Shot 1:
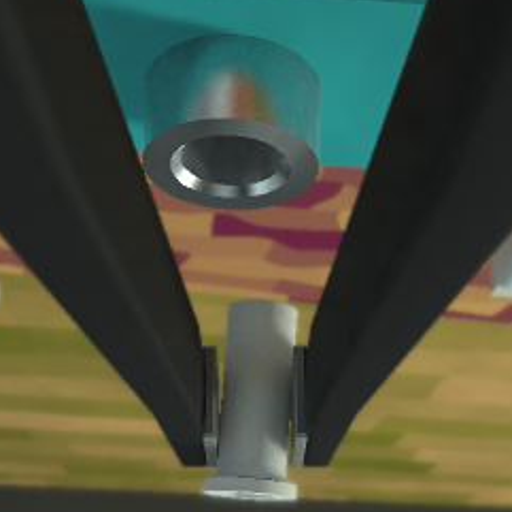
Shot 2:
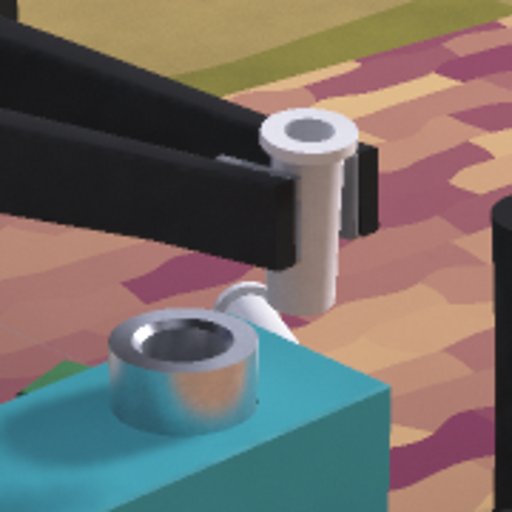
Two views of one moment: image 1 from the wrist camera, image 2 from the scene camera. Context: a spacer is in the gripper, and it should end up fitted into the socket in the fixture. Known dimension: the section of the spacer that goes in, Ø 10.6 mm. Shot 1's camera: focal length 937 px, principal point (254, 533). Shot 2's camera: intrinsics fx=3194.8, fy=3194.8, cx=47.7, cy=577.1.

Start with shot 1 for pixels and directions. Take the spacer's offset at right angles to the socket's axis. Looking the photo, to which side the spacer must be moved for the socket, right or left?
Left
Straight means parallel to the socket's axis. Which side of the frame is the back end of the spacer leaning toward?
Left
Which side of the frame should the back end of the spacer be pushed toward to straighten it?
Right
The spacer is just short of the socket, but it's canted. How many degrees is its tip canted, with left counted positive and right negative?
-2°
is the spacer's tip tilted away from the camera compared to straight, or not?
no
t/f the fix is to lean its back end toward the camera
true
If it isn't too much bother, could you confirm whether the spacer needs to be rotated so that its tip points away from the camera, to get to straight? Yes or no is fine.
Yes
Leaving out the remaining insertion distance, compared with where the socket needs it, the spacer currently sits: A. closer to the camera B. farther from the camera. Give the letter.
B
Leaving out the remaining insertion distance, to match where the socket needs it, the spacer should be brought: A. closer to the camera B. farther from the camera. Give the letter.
A
